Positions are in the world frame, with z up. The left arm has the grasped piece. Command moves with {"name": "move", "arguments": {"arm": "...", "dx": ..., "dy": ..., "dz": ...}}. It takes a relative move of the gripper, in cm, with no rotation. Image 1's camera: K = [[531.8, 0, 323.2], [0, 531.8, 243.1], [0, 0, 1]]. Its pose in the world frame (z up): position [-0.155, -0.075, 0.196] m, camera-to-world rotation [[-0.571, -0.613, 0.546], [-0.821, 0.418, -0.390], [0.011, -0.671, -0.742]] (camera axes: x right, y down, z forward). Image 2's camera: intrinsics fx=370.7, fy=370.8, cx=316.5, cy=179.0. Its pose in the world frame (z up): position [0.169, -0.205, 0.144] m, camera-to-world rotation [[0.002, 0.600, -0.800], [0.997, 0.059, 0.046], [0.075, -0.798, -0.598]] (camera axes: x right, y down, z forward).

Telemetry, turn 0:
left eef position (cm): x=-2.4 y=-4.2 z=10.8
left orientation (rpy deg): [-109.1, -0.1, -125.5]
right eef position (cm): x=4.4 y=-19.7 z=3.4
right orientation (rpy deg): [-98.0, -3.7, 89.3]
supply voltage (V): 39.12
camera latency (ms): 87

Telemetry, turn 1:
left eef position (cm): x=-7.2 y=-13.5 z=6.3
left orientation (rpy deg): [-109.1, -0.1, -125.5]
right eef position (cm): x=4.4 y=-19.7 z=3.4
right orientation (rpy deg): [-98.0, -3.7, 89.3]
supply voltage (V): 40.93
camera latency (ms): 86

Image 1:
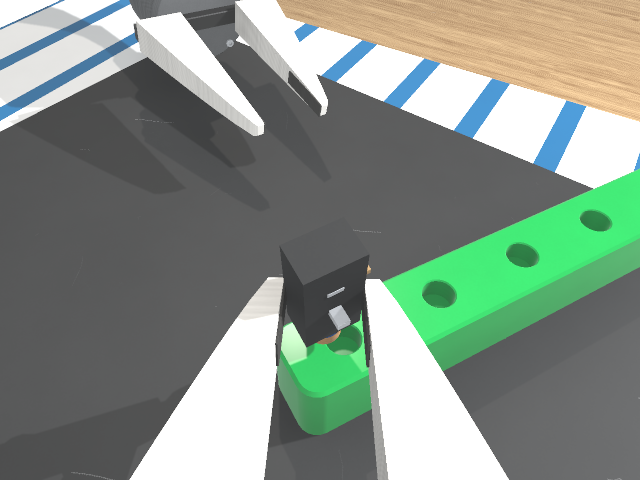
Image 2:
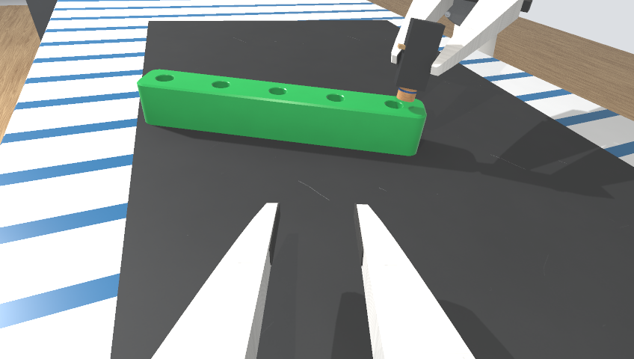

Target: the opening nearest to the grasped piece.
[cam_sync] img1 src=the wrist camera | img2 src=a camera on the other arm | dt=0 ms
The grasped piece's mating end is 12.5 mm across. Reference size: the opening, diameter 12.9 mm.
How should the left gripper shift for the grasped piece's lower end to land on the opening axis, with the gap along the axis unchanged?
{"name": "move", "arguments": {"arm": "left", "dx": -0.4, "dy": -0.6, "dz": 0.0}}
